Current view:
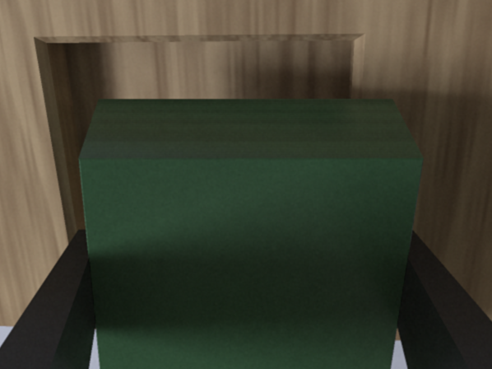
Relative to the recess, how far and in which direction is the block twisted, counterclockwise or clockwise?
It's twisted 2.6° clockwise.
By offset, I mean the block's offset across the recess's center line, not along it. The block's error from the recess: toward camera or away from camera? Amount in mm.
Away from camera, 2.9 mm.
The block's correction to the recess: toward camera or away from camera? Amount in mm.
Toward camera, 2.9 mm.
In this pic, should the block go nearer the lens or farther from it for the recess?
Nearer
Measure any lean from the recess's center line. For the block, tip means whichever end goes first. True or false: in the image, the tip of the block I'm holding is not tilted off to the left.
False
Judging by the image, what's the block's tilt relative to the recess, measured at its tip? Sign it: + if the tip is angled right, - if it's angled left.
-6.4°
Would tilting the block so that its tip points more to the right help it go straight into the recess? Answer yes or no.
yes
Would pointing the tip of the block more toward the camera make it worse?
No
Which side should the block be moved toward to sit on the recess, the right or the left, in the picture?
left
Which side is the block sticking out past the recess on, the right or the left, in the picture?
right
